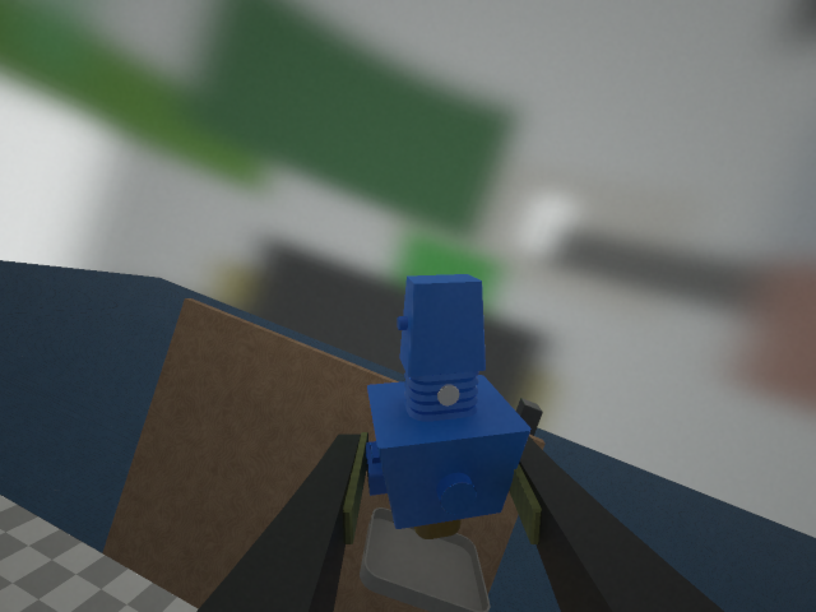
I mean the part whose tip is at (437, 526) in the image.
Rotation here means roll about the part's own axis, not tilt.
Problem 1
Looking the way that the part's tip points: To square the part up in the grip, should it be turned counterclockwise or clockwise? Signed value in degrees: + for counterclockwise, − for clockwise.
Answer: -11
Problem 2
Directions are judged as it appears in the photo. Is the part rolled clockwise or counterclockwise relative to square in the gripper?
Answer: Counterclockwise
